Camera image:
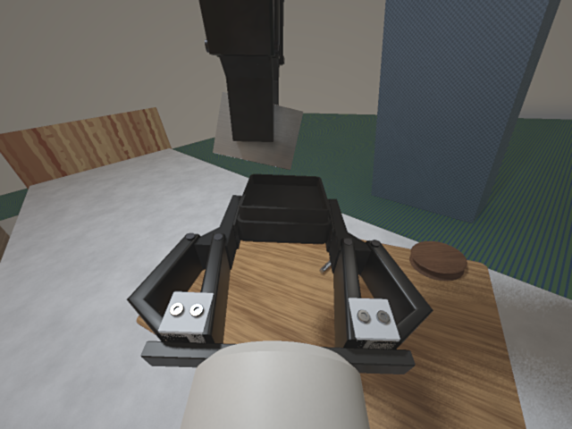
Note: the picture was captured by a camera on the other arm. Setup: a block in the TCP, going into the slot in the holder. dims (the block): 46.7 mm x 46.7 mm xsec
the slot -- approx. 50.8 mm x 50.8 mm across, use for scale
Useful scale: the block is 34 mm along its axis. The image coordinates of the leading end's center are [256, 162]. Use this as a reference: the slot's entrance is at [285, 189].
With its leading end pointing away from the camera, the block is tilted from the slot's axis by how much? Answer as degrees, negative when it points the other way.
-19
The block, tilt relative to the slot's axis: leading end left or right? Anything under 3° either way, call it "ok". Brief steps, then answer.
Leading end at [256, 162]
10 mm back along its center line: [258, 147]
If it were straight, that would be at [255, 147]
The difference has a component of 3.0 px right
At about 1.49 px/mm, that's 3.0 / 1.49 = 2.0 mm
Its rear end leans asin(2.0 / 10) = 12° that way, so its leading end points left
So: left
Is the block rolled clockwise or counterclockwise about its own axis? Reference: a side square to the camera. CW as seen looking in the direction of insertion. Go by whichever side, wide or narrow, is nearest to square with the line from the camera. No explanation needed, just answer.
clockwise
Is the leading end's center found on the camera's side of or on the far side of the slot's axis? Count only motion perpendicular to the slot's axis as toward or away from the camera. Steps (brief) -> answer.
Leading end at [256, 162], slot at [285, 189]
Gap along the axis ≈ 14.5 mm
Pushed straight in, it lands at [256, 181]
Its miss has a component of 7.2 px away from the camera
Scale that way ≈ 0.57 px/mm
Offset = 7.2 / 0.57 = 12.6 mm
So: far side
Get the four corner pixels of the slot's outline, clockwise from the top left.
[252, 174], [318, 177], [327, 209], [241, 205]
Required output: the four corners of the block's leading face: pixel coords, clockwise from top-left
[212, 152], [290, 170], [288, 169], [229, 156]
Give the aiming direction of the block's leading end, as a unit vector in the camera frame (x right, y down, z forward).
[-0.22, 0.96, 0.19]
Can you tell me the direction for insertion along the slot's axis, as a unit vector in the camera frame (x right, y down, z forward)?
[-0.04, 0.86, 0.51]
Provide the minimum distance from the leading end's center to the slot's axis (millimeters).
23.6 mm
